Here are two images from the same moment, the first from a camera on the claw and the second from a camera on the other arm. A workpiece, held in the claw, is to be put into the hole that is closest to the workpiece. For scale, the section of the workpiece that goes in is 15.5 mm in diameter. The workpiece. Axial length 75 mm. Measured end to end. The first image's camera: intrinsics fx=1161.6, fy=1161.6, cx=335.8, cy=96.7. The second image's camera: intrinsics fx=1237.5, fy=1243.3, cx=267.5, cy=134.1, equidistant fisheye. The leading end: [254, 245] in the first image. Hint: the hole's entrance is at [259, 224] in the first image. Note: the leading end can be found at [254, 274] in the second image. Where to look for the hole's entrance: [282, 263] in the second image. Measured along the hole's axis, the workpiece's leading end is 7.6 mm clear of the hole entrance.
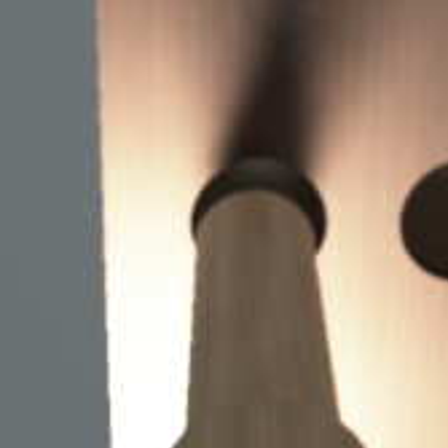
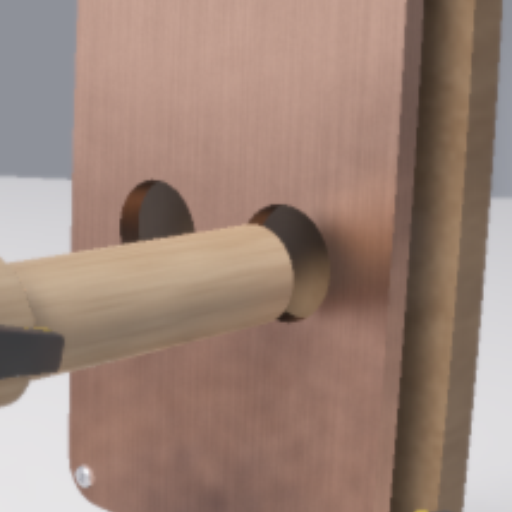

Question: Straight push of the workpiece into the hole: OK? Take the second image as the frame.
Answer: Yes. It's lined up and straight, so push it straight in.
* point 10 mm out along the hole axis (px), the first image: [260, 256]
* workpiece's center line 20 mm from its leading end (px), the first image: [258, 322]
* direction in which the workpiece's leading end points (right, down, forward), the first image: [-0.09, -0.32, 0.94]
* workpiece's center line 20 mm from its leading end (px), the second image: [161, 293]
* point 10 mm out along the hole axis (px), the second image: [240, 272]
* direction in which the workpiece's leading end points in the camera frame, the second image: [0.65, -0.05, 0.76]
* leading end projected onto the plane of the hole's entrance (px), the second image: [286, 267]
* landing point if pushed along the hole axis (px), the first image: [253, 220]
